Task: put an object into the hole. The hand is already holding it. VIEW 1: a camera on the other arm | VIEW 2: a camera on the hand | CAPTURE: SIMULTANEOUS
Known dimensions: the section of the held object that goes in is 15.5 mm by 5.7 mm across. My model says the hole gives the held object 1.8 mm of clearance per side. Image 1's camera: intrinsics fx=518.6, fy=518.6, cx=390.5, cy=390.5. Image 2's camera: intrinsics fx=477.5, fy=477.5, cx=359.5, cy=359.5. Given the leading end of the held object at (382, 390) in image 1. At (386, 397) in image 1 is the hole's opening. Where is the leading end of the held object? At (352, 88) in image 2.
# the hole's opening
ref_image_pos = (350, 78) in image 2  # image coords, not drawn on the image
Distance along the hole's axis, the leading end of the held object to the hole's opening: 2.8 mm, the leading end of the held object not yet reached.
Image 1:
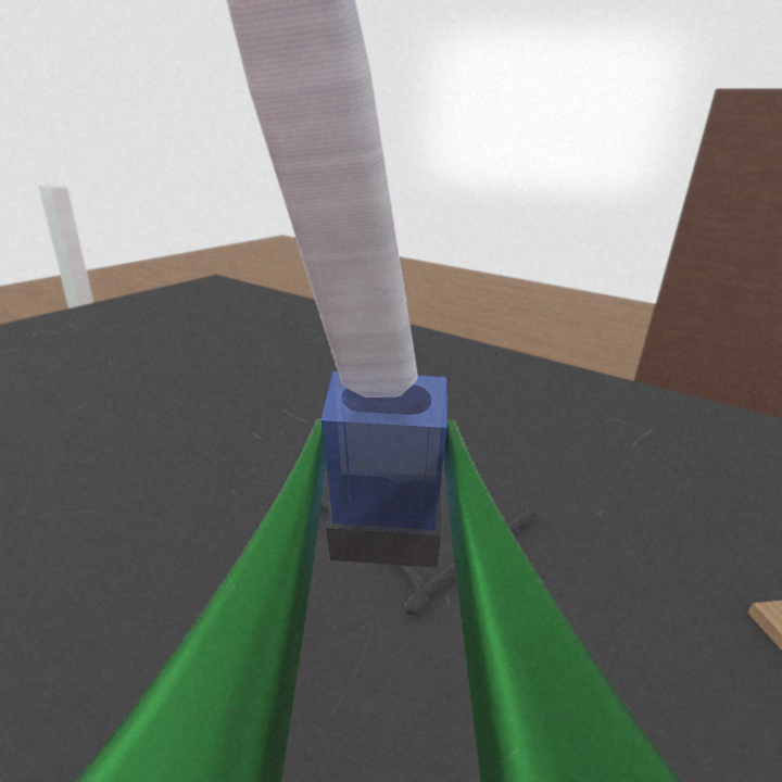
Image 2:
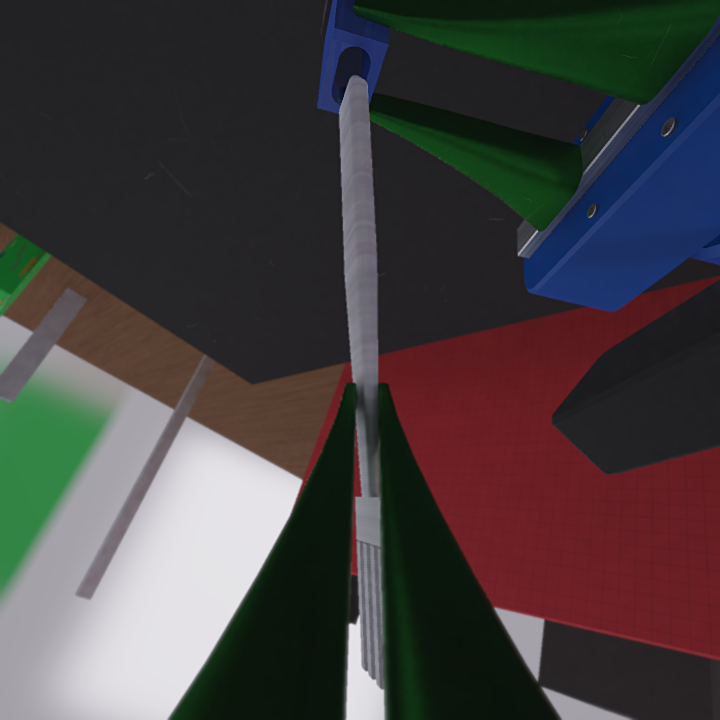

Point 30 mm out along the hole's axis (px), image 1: (387, 269)
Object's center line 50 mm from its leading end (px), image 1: (324, 146)
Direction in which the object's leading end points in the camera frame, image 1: [0.14, 0.65, 0.74]
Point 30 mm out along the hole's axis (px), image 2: (344, 151)
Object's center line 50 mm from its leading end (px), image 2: (359, 240)
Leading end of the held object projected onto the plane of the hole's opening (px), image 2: (353, 81)
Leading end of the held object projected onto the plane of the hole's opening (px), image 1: (382, 400)

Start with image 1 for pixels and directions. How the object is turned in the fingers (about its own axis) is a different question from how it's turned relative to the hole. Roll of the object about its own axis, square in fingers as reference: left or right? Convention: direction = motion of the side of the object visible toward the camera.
Left

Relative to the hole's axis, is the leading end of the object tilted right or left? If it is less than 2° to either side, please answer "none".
Right

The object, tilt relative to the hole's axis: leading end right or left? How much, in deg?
Right, 9°

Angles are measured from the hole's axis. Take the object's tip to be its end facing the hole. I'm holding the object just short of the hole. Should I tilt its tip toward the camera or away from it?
Toward the camera.

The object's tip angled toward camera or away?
away

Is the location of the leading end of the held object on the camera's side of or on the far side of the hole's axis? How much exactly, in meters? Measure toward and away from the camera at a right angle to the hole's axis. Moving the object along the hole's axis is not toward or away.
Camera's side, 0.0009 m
